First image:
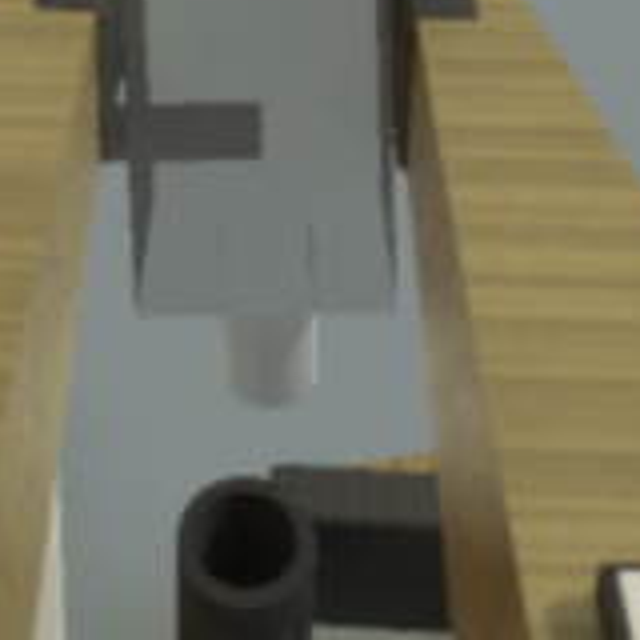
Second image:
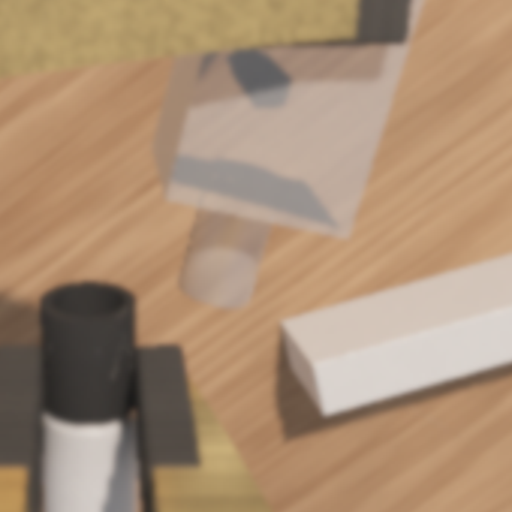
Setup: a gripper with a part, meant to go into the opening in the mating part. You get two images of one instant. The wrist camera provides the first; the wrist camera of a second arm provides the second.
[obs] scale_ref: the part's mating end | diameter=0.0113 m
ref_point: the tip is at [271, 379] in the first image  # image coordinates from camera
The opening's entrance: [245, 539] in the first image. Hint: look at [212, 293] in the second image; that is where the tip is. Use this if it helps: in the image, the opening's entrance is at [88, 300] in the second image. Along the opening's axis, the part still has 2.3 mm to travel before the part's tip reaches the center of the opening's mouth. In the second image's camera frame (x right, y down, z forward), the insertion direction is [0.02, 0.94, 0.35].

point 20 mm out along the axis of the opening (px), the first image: [248, 409]
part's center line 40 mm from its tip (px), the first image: [260, 74]
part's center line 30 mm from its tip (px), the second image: [264, 108]
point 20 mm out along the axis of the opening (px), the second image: [86, 182]
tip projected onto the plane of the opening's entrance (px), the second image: [212, 307]
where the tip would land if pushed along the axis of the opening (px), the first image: [270, 392]

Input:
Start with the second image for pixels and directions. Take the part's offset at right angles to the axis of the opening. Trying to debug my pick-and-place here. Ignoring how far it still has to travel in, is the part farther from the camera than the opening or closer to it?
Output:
Closer

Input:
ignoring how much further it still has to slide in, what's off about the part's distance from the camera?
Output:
it's too close

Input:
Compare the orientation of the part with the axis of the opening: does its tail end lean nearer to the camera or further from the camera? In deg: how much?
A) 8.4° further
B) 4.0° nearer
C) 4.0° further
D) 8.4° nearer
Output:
C

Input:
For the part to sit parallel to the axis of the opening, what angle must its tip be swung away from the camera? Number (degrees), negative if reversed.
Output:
+4.0

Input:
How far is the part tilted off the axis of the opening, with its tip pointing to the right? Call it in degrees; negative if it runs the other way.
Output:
-13.2

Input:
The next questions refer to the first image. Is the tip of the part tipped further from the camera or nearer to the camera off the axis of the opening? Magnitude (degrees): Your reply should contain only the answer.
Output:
nearer, 13.4°

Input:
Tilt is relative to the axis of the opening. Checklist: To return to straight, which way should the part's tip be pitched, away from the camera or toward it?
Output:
The tip should be pitched 13.4° away from the camera.

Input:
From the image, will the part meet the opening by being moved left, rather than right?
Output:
Yes
